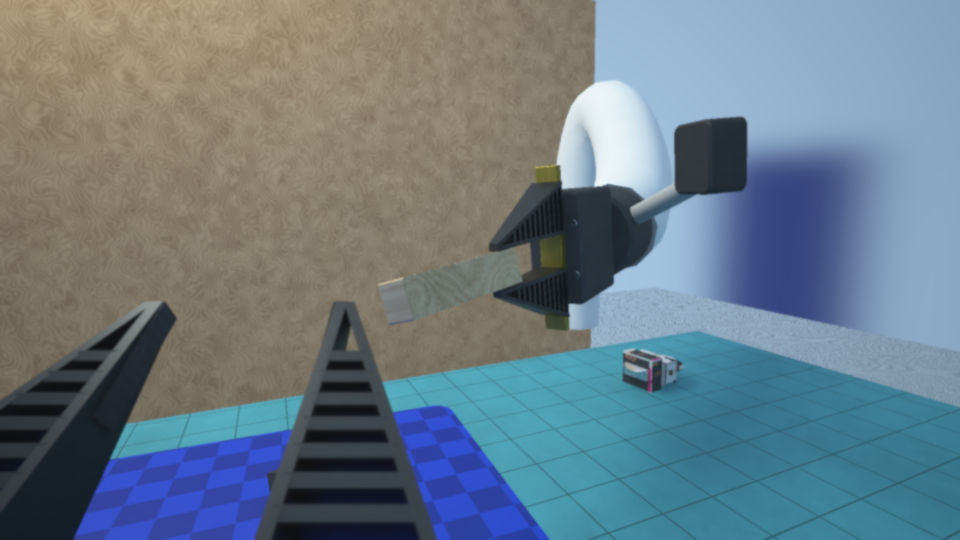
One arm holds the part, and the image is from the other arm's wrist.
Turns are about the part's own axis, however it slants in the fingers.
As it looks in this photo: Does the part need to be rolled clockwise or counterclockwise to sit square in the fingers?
Clockwise
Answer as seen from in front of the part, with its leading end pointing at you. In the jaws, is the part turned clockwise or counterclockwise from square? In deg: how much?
13° counterclockwise
